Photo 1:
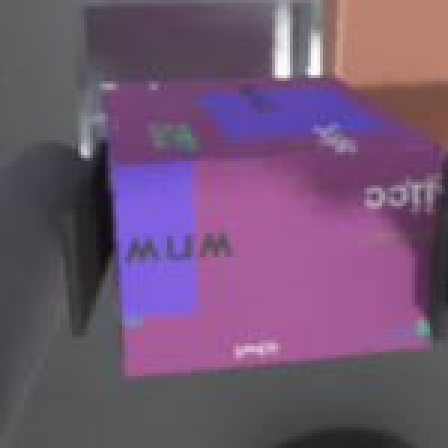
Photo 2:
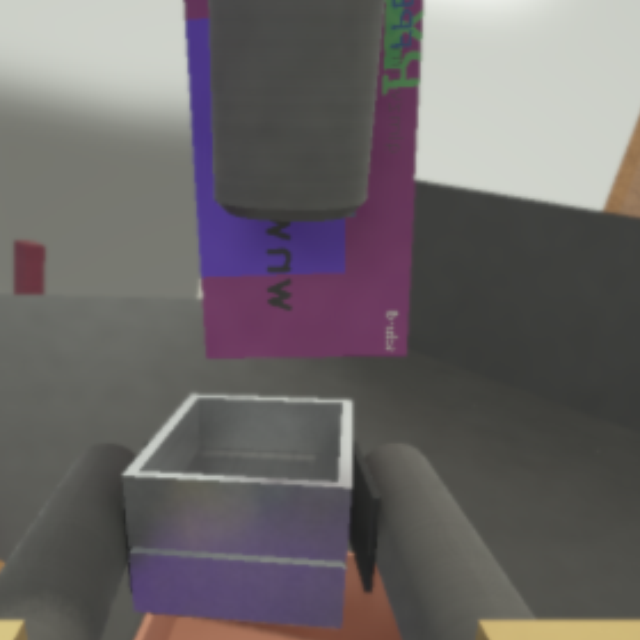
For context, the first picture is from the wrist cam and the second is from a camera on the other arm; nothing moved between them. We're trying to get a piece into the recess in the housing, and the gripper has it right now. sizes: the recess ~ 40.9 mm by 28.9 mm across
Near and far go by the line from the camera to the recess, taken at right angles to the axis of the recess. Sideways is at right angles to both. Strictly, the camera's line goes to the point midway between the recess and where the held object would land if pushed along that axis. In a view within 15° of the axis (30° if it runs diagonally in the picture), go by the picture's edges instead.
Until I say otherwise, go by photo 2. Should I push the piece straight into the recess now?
No. Tilt the piece's back end 2.3 degrees right and 2.2 degrees to the near side, pivoting on its leading end. Move the piece 9.0 mm left and 0.9 mm to the near side. Then slide it straight in.
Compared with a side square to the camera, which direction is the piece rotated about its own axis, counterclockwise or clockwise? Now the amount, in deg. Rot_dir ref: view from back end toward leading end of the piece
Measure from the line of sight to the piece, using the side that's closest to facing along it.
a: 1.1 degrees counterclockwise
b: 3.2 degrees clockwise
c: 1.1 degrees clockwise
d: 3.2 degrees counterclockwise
b
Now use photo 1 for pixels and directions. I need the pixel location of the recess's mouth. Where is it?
(200, 83)
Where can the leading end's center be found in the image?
(220, 156)
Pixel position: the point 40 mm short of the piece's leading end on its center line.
(270, 242)
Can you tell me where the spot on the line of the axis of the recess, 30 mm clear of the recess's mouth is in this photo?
(220, 130)
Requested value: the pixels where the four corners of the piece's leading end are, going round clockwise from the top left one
(100, 83), (333, 73), (328, 222), (110, 238)
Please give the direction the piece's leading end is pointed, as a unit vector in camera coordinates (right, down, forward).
[-0.18, -0.33, 0.93]
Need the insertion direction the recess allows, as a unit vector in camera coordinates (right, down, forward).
[-0.15, -0.37, 0.92]
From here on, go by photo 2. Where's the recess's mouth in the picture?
(255, 432)
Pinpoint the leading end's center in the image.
(312, 336)
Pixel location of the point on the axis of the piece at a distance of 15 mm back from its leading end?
(311, 236)
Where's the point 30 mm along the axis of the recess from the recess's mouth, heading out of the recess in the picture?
(256, 242)
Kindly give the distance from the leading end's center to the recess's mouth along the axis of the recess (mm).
15.9 mm
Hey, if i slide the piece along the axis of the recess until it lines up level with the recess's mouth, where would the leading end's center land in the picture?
(308, 431)
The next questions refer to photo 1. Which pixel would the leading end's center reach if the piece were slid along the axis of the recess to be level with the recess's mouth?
(209, 129)
